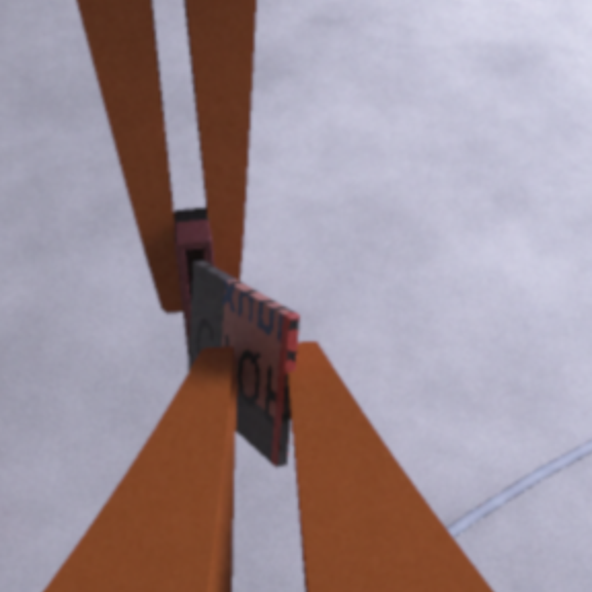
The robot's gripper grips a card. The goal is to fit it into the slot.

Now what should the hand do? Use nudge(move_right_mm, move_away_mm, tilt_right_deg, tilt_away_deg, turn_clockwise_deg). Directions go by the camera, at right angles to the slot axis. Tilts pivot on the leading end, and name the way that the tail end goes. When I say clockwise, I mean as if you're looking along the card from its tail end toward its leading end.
nudge(1.4, 4.7, -24, 1, -10)

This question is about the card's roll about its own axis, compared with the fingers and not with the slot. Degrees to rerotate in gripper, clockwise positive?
-9.4°
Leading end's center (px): (195, 324)
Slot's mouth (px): (200, 308)
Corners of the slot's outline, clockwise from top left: (184, 250), (204, 248), (215, 362), (197, 364)
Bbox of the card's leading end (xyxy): [186, 261, 203, 386]
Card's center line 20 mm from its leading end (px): (248, 364)
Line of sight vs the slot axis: 23.4°
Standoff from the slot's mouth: 18 mm
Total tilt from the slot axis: 23.8°
